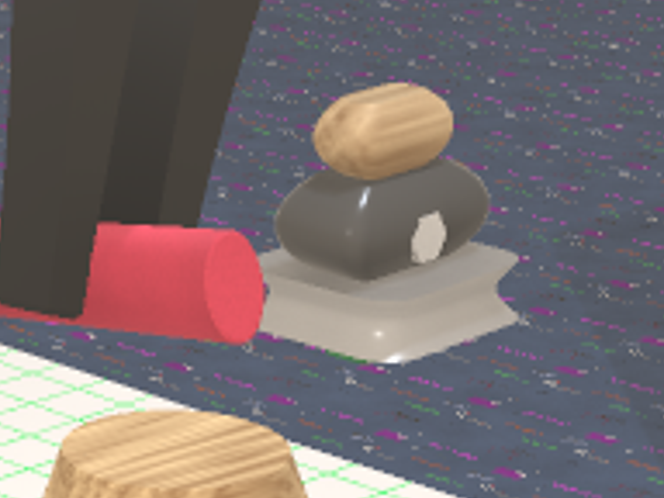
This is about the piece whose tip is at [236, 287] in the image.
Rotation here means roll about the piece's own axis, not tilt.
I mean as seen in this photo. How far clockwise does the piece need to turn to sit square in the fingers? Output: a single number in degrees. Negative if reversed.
16.5
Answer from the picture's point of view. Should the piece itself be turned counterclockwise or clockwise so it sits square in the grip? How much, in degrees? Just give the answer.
clockwise, 16.5 degrees
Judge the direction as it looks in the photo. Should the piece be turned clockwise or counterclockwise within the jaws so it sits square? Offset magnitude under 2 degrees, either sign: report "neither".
clockwise
